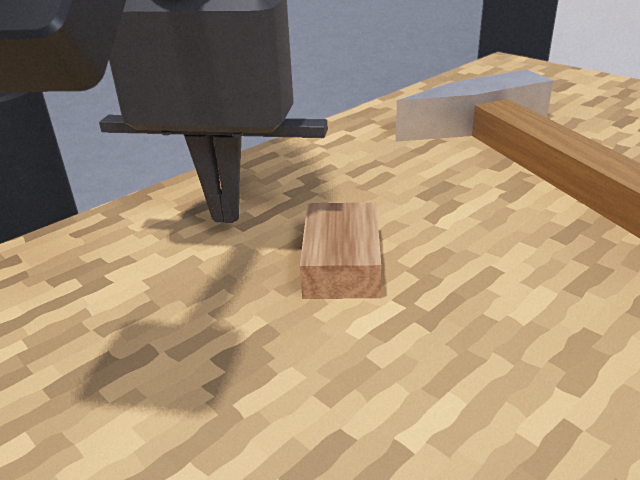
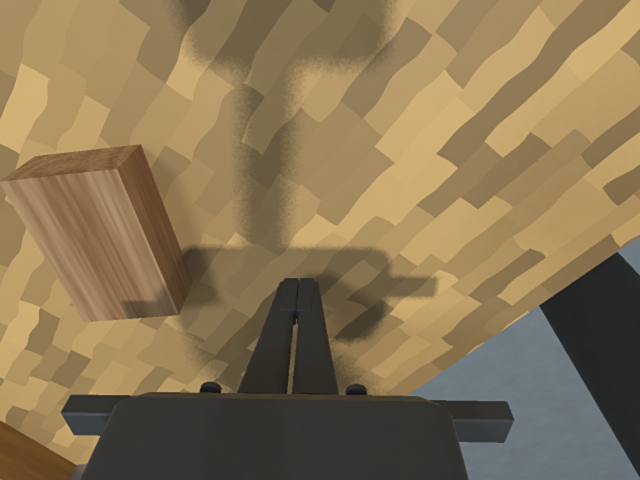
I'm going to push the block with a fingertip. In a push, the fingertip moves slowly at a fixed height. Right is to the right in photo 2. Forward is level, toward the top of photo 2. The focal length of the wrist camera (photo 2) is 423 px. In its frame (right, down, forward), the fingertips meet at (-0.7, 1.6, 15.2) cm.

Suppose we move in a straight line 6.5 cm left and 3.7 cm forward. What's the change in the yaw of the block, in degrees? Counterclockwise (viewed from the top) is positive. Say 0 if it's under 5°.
35
